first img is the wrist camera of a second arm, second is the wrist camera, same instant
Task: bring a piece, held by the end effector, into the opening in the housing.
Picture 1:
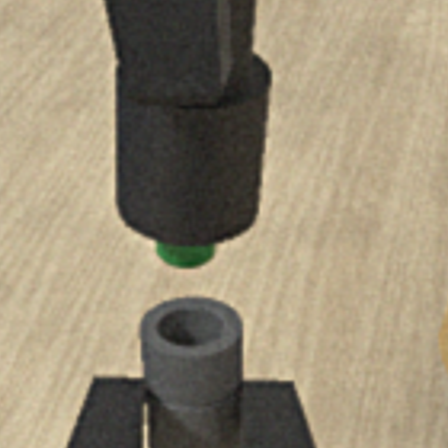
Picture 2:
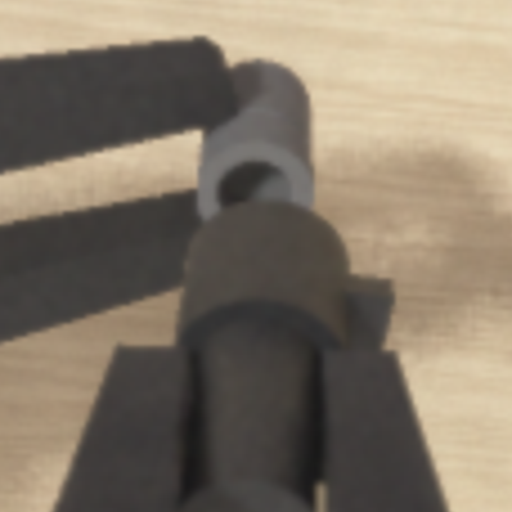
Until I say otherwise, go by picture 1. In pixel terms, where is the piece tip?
[185, 251]
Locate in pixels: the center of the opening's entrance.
[191, 325]
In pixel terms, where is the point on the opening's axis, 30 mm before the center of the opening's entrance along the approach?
[182, 105]
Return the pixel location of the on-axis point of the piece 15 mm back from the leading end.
[190, 143]
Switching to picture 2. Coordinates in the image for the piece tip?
[270, 233]
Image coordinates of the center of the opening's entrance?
[255, 195]
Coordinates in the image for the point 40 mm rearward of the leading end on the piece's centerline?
[250, 485]
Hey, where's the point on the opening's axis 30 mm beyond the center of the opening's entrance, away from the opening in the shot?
[251, 340]
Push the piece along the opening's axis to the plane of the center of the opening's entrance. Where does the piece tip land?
[270, 190]
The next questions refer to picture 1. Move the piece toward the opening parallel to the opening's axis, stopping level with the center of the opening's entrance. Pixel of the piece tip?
[188, 317]
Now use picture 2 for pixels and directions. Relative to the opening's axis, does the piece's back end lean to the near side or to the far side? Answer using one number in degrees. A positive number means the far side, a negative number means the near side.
5
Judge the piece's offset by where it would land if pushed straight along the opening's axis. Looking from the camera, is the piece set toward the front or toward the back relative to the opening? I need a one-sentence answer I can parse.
It is set toward the front.
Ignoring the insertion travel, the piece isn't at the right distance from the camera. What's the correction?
Move it farther from the camera.
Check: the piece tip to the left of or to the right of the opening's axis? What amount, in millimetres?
Right, 1.7 mm
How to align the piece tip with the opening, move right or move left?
Left
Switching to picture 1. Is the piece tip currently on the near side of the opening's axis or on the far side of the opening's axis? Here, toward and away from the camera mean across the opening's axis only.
Far side
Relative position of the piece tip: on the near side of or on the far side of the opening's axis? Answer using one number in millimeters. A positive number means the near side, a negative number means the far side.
-1.8
